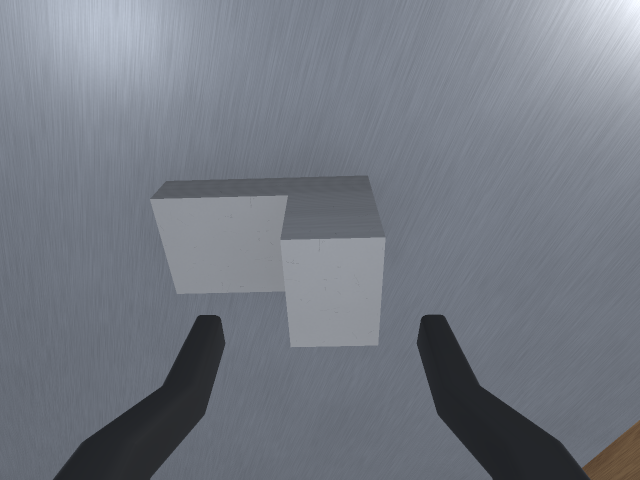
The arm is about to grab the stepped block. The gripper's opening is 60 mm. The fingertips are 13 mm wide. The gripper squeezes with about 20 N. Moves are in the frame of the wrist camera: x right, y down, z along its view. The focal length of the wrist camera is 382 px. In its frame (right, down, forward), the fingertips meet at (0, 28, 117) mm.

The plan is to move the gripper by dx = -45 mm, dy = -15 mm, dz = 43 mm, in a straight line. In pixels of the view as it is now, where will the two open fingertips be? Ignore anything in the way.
(141, 270) and (284, 270)

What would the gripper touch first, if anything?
The stepped block

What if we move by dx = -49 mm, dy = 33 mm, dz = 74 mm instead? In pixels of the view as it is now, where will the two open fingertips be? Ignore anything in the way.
(163, 361) and (283, 361)

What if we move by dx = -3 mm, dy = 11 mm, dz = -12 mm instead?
(200, 380) and (418, 380)

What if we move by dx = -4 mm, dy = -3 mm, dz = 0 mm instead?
(210, 322) and (405, 322)

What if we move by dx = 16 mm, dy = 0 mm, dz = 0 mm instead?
(274, 331) and (470, 331)
